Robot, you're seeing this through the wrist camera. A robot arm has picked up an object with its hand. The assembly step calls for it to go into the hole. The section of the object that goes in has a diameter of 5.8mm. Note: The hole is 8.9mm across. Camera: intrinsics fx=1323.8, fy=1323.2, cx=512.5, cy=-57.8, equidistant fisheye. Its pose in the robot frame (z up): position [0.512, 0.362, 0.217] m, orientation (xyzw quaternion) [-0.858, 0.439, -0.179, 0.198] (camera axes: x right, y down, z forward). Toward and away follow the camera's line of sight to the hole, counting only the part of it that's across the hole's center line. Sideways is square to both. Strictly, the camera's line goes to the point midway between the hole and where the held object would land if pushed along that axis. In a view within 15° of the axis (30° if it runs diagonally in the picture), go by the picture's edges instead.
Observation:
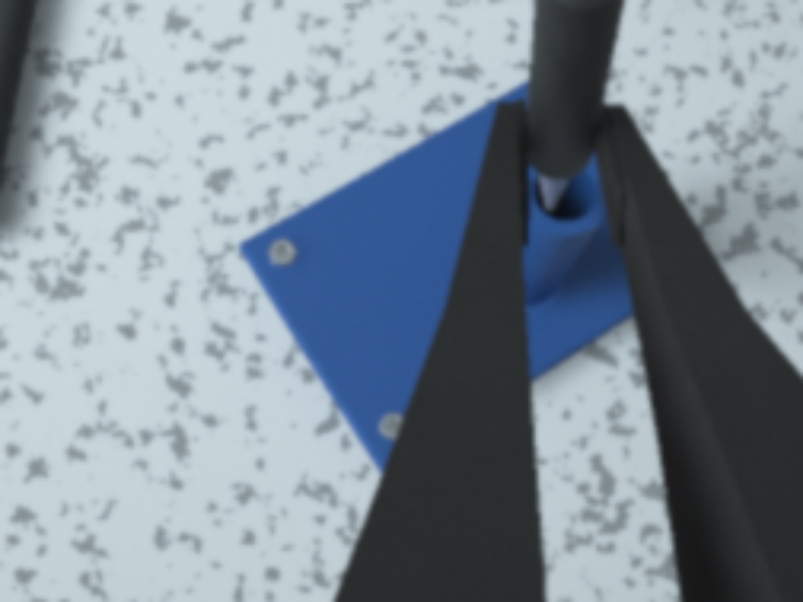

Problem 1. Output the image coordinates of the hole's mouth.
(564, 191)

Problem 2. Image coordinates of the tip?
(550, 206)

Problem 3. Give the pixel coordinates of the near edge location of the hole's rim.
(551, 218)

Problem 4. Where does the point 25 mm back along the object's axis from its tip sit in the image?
(559, 143)

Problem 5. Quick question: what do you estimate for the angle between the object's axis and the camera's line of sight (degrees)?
17.6 degrees

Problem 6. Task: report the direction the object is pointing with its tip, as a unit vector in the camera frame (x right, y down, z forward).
[-0.02, 0.48, 0.88]

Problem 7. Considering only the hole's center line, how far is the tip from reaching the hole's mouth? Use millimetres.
2 mm

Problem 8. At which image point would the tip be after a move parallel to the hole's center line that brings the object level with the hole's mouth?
(548, 209)

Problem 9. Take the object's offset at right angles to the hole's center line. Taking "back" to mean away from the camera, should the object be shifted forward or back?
back

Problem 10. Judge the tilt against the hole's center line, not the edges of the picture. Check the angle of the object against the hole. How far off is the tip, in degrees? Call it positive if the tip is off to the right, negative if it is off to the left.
+5.4°

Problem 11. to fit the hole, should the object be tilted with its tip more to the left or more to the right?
left

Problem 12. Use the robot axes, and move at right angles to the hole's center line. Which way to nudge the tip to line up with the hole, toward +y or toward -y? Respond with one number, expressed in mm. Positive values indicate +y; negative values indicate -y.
0

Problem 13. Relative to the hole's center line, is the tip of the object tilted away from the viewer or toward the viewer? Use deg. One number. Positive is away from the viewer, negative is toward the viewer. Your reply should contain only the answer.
4.1

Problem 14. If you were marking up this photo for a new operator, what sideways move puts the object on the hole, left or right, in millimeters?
Right, 1 mm

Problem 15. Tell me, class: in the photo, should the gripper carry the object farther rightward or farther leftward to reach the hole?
It should carry it farther rightward.

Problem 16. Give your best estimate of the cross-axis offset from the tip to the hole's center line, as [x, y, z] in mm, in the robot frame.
[3.6, -0.4, 0.0]
